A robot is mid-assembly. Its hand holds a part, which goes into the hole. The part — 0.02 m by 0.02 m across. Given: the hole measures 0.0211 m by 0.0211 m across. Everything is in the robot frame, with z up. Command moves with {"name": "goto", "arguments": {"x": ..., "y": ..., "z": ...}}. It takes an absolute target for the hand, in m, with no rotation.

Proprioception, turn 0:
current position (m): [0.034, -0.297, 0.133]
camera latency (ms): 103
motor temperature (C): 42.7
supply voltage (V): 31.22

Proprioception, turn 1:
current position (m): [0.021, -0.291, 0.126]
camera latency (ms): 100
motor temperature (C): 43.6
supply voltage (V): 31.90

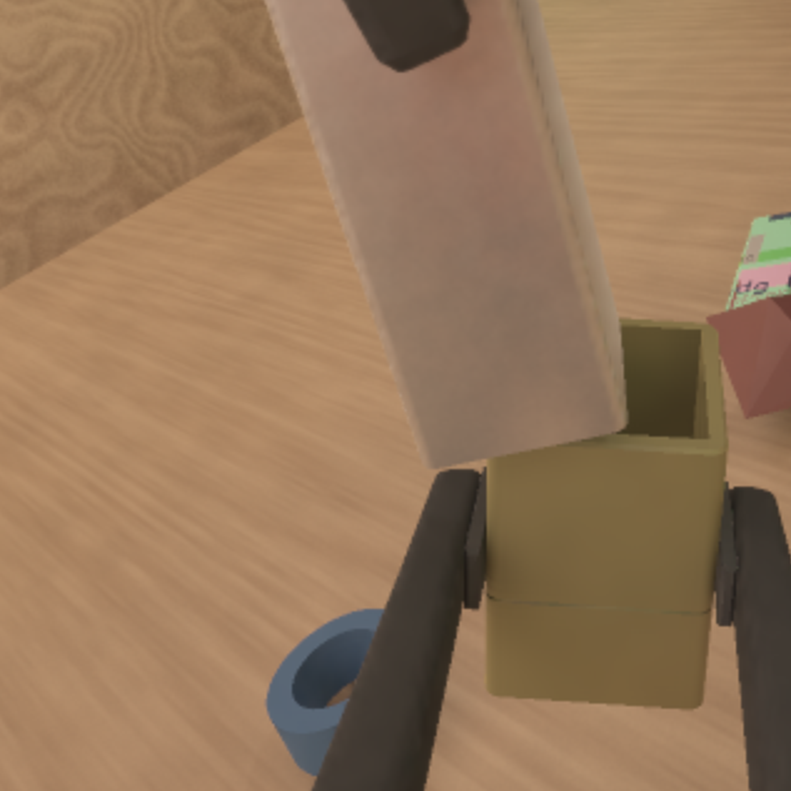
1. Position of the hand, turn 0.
[0.034, -0.297, 0.133]
